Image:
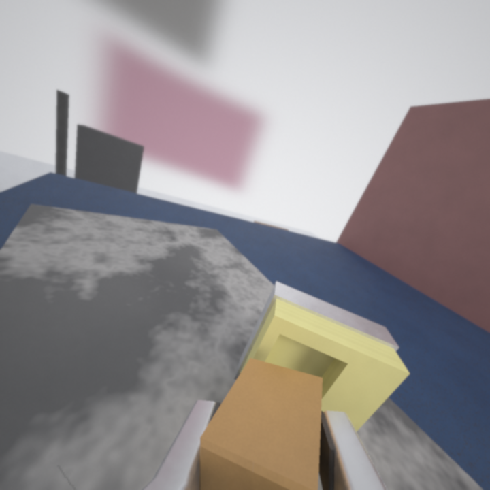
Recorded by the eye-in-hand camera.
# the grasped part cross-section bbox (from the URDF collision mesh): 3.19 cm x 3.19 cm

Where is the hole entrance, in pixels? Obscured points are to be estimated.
(298, 372)
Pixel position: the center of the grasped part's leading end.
(282, 398)
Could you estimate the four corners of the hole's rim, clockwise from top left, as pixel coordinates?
(279, 333), (348, 363), (315, 408), (254, 380)
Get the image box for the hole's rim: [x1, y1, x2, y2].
[254, 333, 348, 408]
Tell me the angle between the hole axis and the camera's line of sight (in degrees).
47.3
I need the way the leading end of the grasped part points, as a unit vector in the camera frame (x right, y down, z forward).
[0.36, -0.08, 0.93]
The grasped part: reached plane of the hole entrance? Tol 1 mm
No
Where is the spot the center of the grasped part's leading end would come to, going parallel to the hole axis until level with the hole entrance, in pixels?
(283, 372)
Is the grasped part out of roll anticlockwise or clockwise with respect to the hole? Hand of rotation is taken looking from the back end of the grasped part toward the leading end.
Anticlockwise
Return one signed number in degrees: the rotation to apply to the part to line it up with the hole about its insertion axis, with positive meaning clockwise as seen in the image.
21.4
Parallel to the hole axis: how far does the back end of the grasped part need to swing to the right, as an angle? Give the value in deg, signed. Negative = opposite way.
9.9
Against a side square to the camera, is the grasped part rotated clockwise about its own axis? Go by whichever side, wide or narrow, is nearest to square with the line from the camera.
No
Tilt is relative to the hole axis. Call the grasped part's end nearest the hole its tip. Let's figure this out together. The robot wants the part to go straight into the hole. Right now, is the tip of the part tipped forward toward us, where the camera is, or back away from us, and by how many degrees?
Back away from us, 13.0 degrees.
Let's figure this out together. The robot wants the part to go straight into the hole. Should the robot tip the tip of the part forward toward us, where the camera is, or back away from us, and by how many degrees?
Forward toward us, 13.0 degrees.
